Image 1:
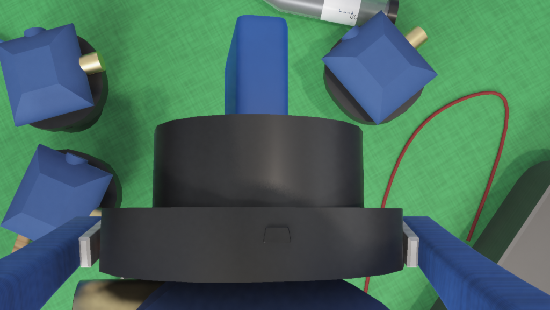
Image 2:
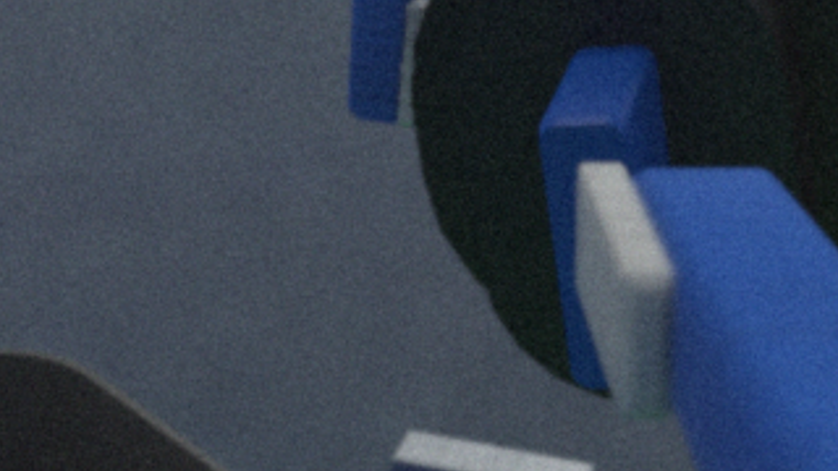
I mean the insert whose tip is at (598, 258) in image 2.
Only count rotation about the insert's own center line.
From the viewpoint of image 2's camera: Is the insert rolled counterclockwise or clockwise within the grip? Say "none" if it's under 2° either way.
counterclockwise

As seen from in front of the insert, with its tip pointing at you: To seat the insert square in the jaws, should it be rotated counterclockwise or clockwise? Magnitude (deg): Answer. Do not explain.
10.0° clockwise

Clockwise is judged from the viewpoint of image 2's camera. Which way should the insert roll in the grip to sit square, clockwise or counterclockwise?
clockwise
